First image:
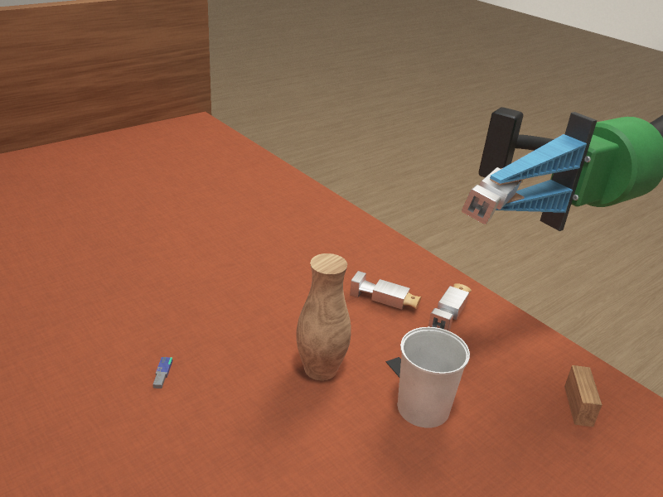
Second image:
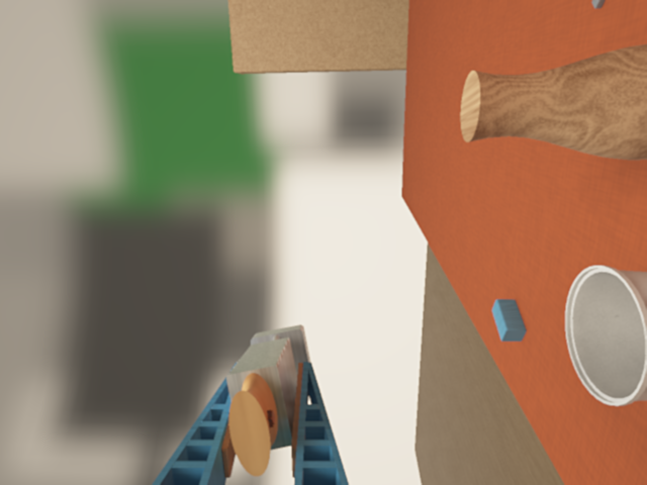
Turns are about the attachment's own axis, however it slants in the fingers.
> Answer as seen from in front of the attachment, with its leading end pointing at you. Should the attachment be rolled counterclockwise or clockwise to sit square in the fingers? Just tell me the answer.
Counterclockwise
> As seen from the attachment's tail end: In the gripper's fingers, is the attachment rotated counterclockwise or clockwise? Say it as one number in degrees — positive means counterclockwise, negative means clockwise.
+11
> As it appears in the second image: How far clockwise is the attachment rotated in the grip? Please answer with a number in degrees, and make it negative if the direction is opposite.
-11
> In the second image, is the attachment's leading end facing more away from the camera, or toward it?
Away
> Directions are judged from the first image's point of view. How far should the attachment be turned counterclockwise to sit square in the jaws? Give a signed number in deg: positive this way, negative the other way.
+11
